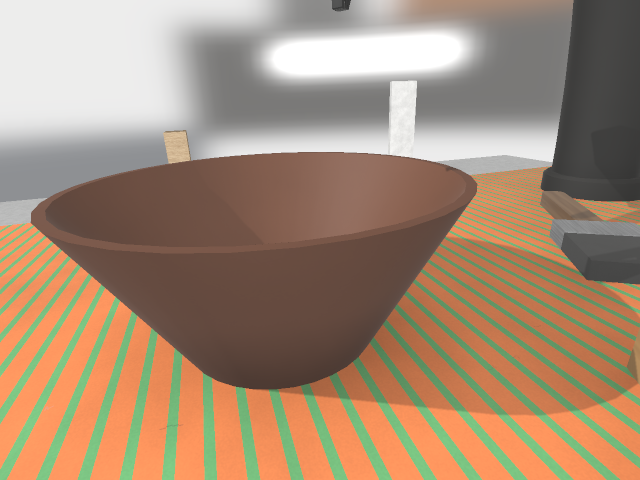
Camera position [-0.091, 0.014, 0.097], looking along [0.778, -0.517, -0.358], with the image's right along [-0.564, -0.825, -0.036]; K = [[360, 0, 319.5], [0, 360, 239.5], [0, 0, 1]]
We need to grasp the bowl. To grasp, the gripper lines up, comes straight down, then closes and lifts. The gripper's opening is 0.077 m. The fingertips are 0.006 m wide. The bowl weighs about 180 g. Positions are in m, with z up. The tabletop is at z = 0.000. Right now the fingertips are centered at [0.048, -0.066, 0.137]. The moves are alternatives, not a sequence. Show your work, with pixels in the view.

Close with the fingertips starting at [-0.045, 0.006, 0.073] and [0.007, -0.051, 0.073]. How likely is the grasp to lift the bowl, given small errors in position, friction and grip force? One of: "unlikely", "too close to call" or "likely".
Open fingertips: [186, 300] and [317, 182]
Their height above the table: 0.073 m
Way in: clear.
Between the pads: nothing. They close 0.003 m short of it.
Answer: unlikely

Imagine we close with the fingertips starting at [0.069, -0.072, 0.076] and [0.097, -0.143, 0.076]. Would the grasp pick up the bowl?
Open fingertips: [281, 149] and [357, 134]
Their height above the table: 0.076 m
Way in: clear.
Between the pads: nothing. They close 0.007 m short of it.
Answer: No
